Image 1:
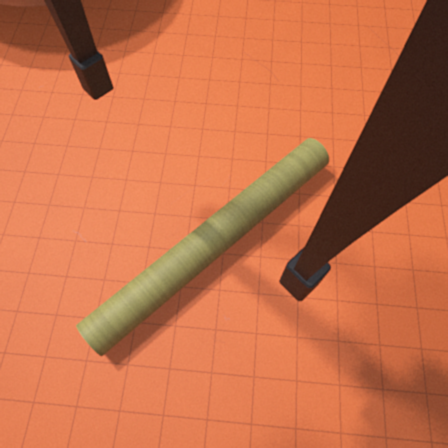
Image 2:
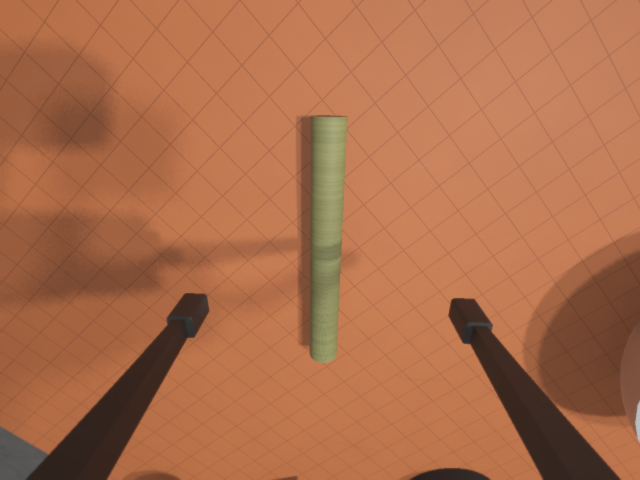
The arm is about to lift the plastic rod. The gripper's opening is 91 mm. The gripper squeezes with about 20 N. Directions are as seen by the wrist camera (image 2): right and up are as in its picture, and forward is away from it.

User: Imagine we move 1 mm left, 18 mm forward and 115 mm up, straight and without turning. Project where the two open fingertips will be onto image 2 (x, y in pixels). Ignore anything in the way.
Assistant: (220, 31) and (430, 31)

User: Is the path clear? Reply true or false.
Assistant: true

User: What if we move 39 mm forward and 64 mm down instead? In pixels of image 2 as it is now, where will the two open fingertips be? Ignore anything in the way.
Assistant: (234, 415) and (418, 421)

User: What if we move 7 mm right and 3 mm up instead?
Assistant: (227, 294) and (468, 298)
